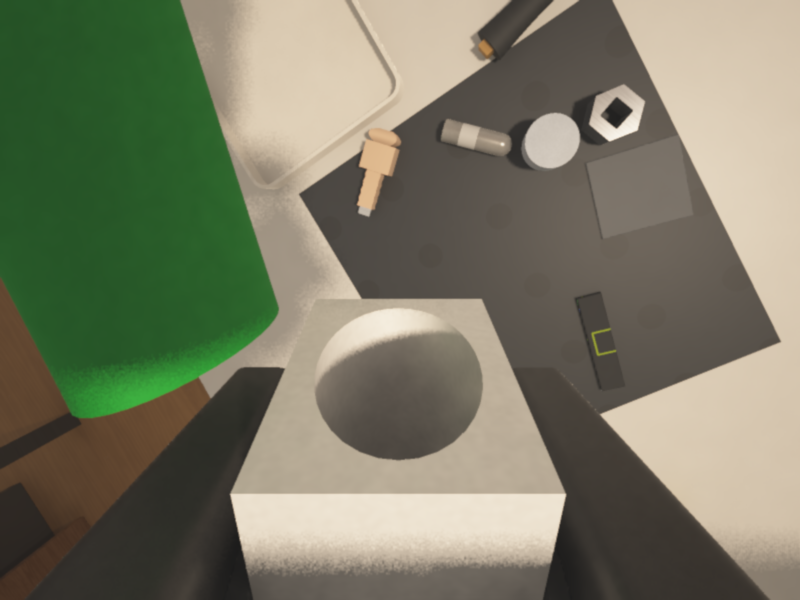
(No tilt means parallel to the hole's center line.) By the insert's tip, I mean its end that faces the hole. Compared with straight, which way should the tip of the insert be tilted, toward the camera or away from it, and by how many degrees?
Away from the camera, 9°

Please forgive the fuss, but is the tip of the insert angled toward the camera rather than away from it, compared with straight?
Yes

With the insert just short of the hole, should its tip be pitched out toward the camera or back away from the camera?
Back away from the camera

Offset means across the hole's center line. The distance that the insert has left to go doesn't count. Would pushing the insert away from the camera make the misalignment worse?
Yes

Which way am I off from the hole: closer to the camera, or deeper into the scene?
Deeper into the scene.

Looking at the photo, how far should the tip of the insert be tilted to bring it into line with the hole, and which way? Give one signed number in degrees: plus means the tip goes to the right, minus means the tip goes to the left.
-10°

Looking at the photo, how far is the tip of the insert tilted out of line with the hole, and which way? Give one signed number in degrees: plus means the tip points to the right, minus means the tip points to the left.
10°

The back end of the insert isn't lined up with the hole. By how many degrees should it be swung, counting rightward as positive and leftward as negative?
+10°

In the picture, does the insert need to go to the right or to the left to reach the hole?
It needs to go to the right.
